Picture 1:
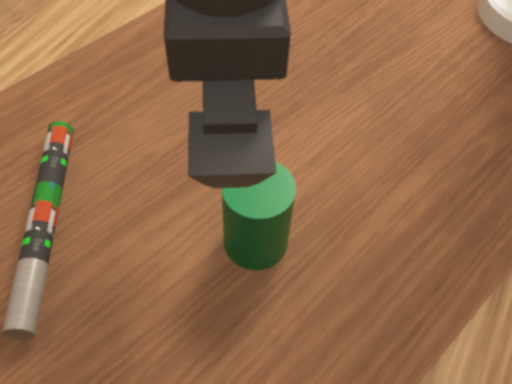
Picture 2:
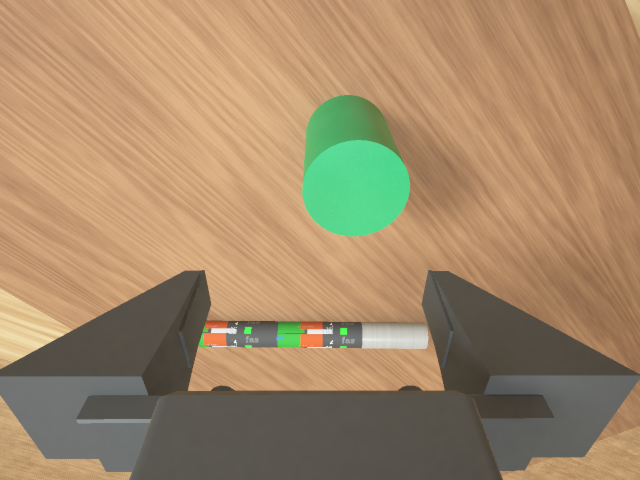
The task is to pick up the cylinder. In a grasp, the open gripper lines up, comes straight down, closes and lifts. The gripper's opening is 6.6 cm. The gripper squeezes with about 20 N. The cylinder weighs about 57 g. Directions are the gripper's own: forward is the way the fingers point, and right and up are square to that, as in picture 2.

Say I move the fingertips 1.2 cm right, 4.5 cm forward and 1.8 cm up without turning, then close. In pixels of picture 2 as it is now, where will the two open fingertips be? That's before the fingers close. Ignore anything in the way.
(259, 171) and (436, 171)

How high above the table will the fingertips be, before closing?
4.5 cm

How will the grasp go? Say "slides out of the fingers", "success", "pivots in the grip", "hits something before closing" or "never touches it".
success
